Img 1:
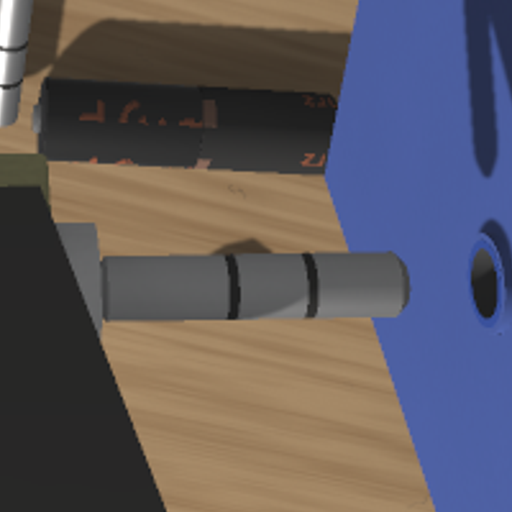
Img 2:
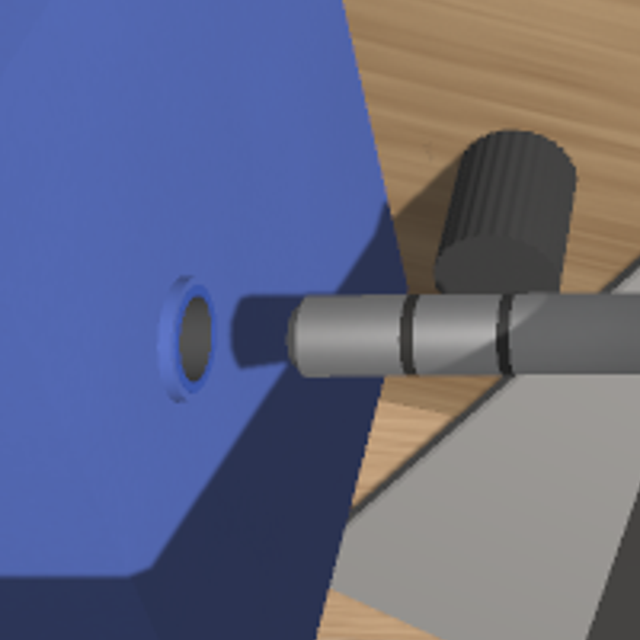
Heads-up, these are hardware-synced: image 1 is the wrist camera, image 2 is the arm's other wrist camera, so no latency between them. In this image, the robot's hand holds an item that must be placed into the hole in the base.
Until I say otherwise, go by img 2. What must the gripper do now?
It's lined up and straight, so push it straight in.
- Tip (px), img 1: [402, 283]
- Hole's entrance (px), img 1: [484, 283]
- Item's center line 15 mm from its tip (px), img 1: [249, 286]
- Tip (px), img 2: [296, 336]
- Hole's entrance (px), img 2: [195, 338]
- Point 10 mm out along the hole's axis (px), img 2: [321, 337]
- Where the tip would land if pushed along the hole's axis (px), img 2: [196, 337]
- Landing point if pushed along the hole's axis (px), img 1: [484, 282]
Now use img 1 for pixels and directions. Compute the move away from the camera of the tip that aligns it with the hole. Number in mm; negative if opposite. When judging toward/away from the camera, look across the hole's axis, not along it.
-0.1
